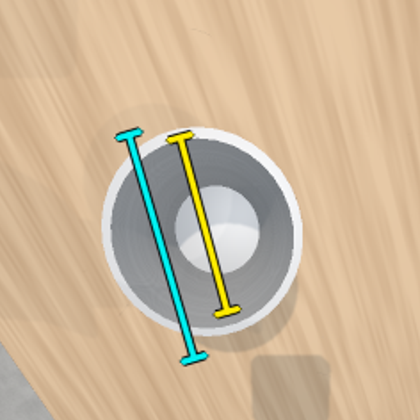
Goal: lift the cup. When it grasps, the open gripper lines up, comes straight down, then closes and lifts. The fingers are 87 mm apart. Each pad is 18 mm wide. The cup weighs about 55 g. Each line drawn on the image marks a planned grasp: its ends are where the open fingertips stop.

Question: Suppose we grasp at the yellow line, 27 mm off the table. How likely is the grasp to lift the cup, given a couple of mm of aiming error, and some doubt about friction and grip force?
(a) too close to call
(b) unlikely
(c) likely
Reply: c
